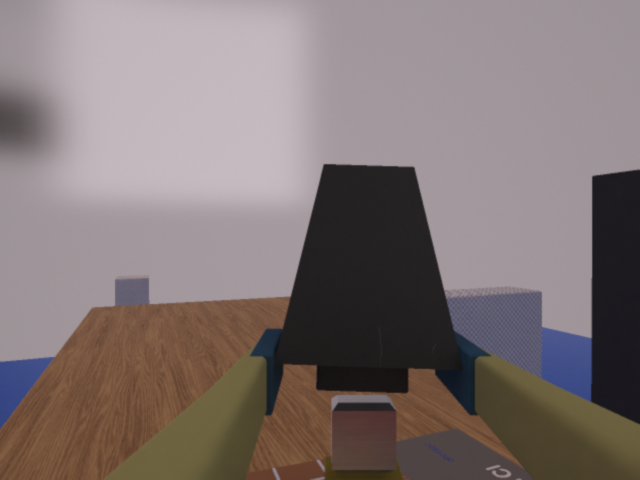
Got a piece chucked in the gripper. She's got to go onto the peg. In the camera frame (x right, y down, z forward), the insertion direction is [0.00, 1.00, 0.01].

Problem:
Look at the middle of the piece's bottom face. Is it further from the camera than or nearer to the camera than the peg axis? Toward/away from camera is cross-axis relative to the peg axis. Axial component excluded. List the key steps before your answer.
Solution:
Leading end at (359, 384), peg at (362, 398)
Gap along the axis ≈ 7.8 mm
Pushed straight on, it lands at (359, 409)
Its miss has a component of 10.7 px nearer to the camera
Scale that way ≈ 1.18 px/mm
Offset = 10.7 / 1.18 = 9.1 mm
Answer: Nearer
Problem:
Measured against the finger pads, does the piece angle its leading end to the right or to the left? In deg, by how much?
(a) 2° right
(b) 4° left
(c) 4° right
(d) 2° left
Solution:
d
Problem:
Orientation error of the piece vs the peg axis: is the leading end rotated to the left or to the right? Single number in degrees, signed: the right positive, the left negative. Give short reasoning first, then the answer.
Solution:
Leading end at (359, 384)
50 mm back along its center line: (363, 228)
If it were straight, that would be at (359, 227)
The difference has a component of 3.6 px to the right
At about 3.11 px/mm, that's 3.6 / 3.11 = 1.2 mm
Its back end leans asin(1.2 / 50) = 1° that way, so its leading end points to the left
Answer: -1
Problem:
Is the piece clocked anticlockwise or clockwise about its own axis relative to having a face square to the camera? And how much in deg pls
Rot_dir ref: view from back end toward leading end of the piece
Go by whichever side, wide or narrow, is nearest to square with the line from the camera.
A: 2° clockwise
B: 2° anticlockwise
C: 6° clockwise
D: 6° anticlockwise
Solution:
D
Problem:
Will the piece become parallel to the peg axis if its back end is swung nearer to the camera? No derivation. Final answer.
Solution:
Yes
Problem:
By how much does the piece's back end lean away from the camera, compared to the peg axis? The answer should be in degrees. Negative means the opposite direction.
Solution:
6
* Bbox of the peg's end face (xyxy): [337, 394, 389, 402]
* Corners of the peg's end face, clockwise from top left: (337, 395), (386, 394), (389, 402), (338, 402)
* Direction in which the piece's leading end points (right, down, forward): [-0.03, 1.00, -0.09]
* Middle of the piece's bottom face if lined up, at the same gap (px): (362, 375)
